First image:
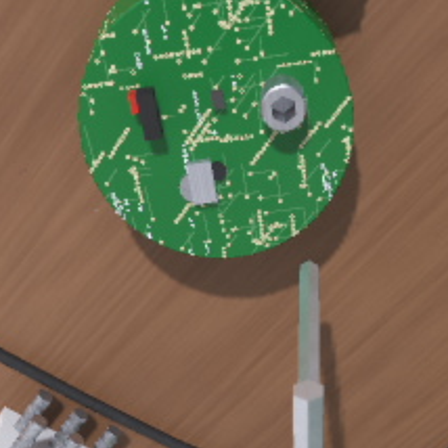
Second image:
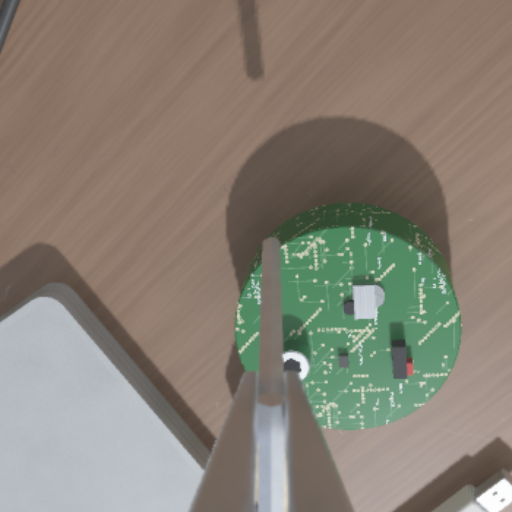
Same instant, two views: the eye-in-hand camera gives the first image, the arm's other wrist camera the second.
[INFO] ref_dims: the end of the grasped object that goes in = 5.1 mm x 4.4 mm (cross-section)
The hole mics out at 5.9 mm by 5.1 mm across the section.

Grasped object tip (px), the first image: (309, 269)
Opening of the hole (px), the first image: (283, 109)
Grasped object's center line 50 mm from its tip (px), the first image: (308, 399)
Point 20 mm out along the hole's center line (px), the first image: (290, 146)
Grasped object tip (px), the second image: (271, 245)
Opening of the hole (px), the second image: (291, 367)
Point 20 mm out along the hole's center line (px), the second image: (286, 404)
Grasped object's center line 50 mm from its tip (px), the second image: (271, 326)
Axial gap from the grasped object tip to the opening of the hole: 0.4 cm
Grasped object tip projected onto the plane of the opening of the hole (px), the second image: (272, 240)
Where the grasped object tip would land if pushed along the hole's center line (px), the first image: (307, 261)
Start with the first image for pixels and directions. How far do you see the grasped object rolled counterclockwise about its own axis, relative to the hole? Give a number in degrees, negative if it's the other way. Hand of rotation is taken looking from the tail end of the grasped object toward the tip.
-6
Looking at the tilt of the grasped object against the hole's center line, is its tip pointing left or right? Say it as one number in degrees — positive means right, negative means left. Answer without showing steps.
5
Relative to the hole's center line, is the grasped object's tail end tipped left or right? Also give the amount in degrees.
Left, 5 degrees
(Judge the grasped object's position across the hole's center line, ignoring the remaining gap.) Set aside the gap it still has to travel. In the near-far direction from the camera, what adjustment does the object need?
Move it nearer the camera.
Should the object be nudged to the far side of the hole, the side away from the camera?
No
